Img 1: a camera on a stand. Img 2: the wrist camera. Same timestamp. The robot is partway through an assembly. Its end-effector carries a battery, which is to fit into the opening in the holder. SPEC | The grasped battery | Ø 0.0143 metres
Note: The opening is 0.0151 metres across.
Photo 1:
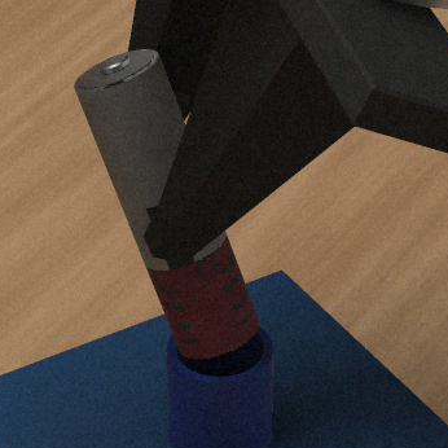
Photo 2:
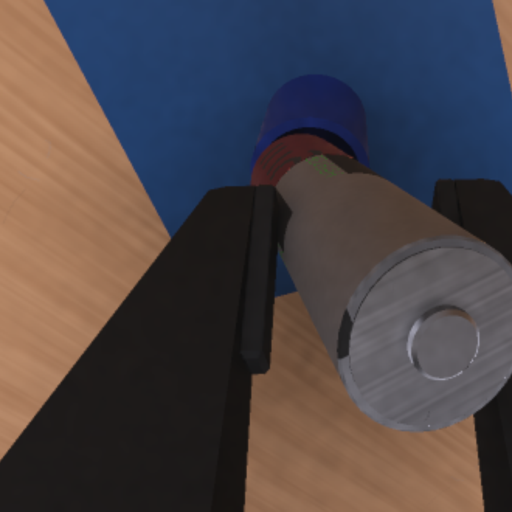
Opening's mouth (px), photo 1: (219, 348)
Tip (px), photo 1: (220, 337)
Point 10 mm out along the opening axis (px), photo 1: (219, 301)
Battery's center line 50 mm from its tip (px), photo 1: (115, 68)
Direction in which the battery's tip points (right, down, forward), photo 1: [0.36, 0.82, 0.45]
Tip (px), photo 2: (299, 181)
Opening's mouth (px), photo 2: (310, 172)
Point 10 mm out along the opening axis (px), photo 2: (306, 206)
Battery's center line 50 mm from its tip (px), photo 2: (439, 338)
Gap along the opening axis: 3 mm
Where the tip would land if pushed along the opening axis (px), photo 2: (301, 170)
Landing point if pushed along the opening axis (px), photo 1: (220, 353)
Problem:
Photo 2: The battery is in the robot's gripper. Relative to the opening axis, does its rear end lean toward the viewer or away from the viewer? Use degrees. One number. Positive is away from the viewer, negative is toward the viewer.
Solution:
-18
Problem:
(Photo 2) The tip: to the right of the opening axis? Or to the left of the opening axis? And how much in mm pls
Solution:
Left, 1 mm
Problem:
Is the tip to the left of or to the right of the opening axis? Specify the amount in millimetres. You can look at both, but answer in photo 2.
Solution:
Left, 1 mm
